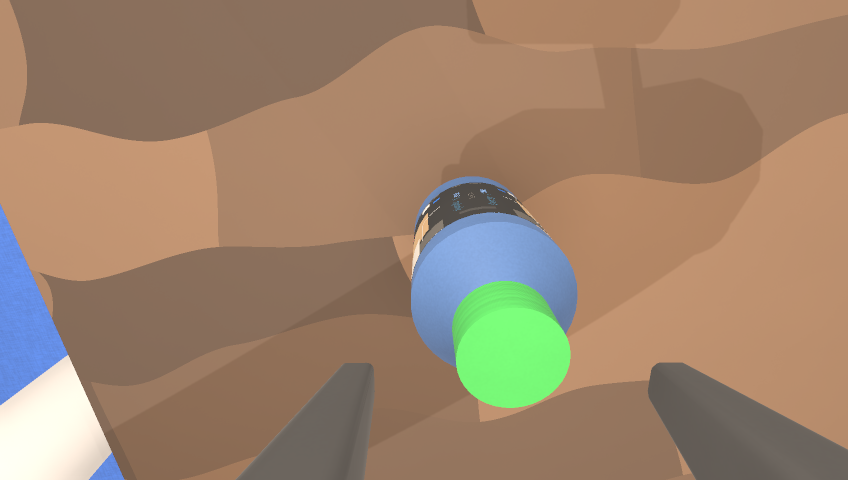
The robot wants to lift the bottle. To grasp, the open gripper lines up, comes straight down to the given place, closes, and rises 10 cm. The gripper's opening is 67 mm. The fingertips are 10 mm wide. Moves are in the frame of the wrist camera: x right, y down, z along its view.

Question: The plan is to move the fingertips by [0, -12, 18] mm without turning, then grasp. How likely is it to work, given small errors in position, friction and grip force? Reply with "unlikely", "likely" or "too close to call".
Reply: likely
